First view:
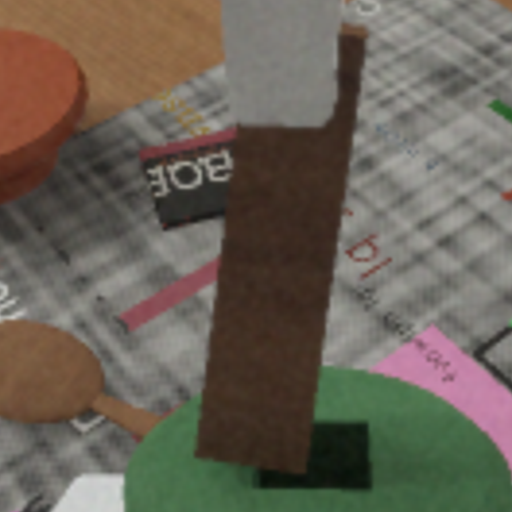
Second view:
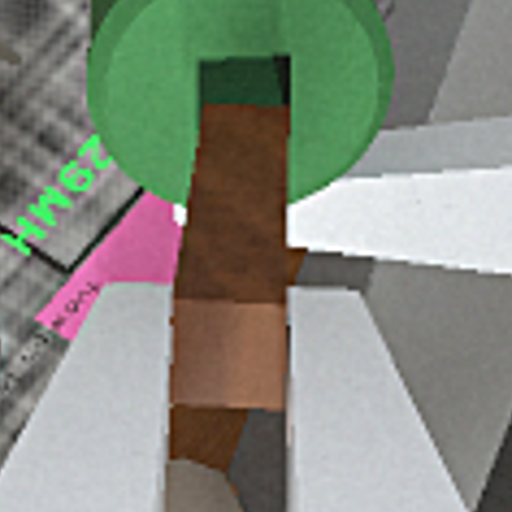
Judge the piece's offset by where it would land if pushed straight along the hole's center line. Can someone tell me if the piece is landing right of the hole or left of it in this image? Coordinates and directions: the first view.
It's landing left of it.
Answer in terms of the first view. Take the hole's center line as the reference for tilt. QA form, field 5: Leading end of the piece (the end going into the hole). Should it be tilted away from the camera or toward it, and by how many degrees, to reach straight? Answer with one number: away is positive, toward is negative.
7°
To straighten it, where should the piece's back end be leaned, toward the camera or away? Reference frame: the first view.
It should be leaned toward the camera.
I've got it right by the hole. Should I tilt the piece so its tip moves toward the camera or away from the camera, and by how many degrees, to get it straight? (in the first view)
Tip away from the camera, 7°
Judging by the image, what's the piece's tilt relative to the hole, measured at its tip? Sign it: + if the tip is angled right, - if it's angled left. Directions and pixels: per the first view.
-7°
